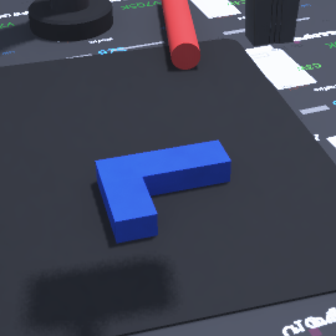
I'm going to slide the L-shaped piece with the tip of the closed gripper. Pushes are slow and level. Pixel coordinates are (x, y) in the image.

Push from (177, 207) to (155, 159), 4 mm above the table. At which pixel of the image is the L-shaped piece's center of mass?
(153, 182)

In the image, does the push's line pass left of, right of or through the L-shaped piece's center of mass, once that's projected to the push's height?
Right of it

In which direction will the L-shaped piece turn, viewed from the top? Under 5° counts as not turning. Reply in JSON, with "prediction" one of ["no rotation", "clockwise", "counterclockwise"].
{"prediction": "counterclockwise"}
